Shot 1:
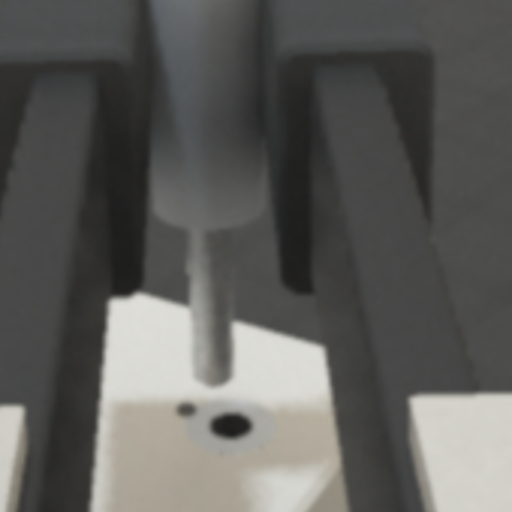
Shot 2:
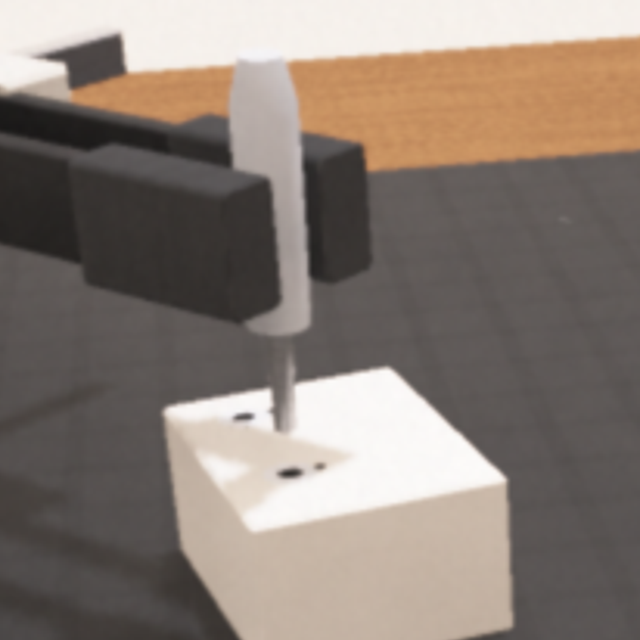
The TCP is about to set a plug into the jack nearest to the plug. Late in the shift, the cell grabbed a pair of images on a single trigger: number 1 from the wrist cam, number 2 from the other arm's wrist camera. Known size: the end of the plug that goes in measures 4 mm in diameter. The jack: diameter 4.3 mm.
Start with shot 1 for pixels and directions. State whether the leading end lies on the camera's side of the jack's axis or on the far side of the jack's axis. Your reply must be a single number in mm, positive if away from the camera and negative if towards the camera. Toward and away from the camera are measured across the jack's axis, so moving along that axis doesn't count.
-2
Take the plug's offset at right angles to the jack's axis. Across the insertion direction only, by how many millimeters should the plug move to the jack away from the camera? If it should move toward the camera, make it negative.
+2 mm
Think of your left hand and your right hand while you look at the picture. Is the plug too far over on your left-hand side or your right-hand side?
It's too far over on the left-hand side.
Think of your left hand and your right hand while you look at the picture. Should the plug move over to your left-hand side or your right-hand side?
It should move over to the right-hand side.
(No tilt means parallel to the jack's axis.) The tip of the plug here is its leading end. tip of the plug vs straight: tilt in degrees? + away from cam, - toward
-3°
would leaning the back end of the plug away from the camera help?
no
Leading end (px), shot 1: (213, 379)
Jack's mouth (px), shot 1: (230, 426)
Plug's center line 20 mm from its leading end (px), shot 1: (208, 184)
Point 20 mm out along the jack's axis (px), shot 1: (225, 243)
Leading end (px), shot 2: (285, 431)
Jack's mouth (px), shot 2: (290, 473)
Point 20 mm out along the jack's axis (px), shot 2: (278, 353)
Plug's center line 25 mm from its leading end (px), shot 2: (275, 279)
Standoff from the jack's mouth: 6 mm
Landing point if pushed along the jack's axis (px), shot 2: (289, 468)
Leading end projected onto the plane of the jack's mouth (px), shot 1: (215, 436)
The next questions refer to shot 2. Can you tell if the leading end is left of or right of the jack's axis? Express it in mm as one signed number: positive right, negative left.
0
